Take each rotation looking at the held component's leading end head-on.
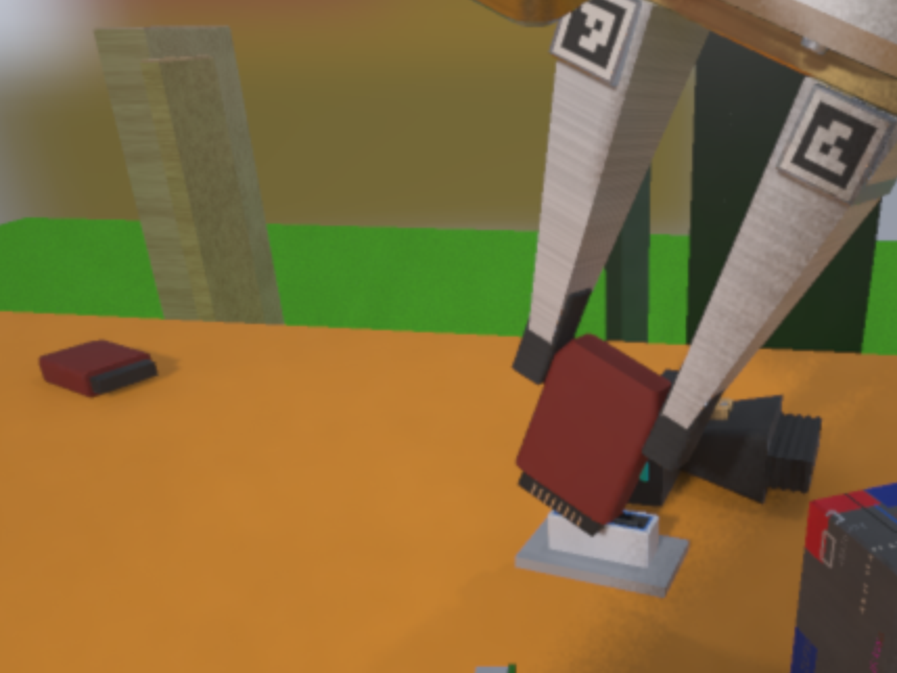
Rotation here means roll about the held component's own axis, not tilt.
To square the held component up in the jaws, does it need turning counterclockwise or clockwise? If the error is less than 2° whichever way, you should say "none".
none

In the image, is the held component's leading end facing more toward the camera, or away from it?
away

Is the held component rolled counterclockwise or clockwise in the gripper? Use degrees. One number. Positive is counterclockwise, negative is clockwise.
0
